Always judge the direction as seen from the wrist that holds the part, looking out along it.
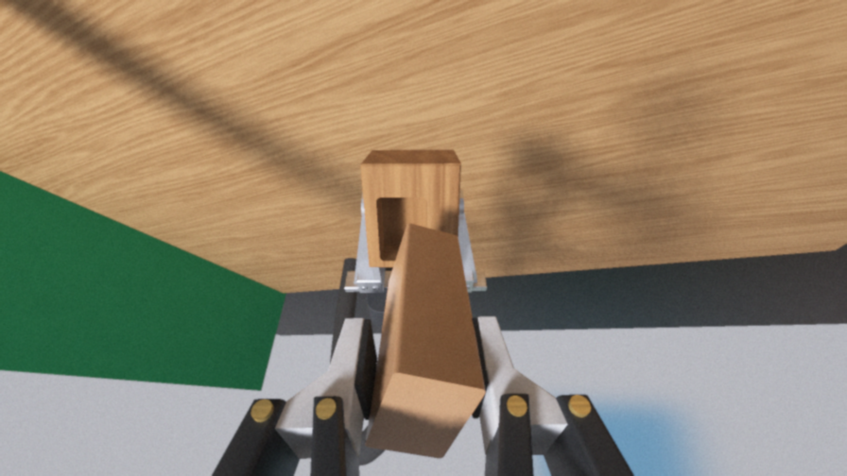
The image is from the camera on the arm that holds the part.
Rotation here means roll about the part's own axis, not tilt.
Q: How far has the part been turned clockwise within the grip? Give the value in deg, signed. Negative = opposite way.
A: 17
